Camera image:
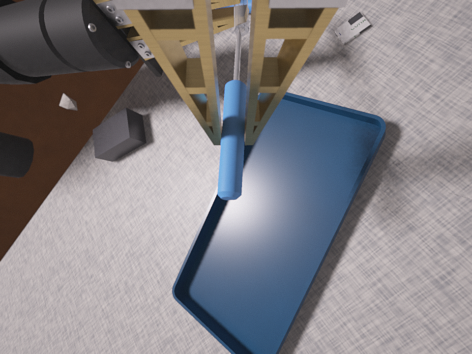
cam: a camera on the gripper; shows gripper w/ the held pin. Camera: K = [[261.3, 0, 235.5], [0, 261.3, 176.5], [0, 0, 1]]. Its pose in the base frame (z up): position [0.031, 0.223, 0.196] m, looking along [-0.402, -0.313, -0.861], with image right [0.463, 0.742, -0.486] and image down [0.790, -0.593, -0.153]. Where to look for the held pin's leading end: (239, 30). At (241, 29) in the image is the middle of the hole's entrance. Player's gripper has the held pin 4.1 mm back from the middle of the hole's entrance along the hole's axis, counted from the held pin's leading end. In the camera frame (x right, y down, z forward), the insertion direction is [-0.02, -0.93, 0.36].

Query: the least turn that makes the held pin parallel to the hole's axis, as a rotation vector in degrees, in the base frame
[-1, -1, 5]

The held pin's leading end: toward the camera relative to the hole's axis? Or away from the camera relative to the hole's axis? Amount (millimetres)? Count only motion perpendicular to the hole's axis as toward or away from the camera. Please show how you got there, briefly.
Tip at (239, 30), hole at (241, 29)
Gap along the axis ≈ 4.1 mm
Pushed straight in, it lands at (239, 25)
Its miss has a component of 5.0 px toward the camera
Scale that way ≈ 1.57 px/mm
Offset = 5.0 / 1.57 = 3.2 mm
=> 3.2 mm toward

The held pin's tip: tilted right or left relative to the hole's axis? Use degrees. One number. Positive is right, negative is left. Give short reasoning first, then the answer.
Tip at (239, 30)
50 mm back along its center line: (234, 108)
If it were straight, that would be at (241, 104)
The difference has a component of 7.2 px left
At about 2.02 px/mm, that's 7.2 / 2.02 = 3.6 mm
Its tail end leans asin(3.6 / 50) = 4° that way, so its tip points right
=> +4

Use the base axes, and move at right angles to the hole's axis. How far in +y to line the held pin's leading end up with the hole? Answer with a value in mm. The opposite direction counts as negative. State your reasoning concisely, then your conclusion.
Move right ≈ 1.4 mm, along [0.45, 0.77, -0.45]
Move away from the camera ≈ 3.2 mm, along [-0.07, -0.47, -0.88]
y: 1.4 × 0.77 + 3.2 × -0.47 = -0.4 mm
=> -0.4

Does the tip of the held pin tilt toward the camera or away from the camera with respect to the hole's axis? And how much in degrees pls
4° toward

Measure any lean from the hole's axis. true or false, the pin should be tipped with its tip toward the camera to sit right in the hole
false

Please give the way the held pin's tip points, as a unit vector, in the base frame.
[-0.85, 0.51, -0.14]
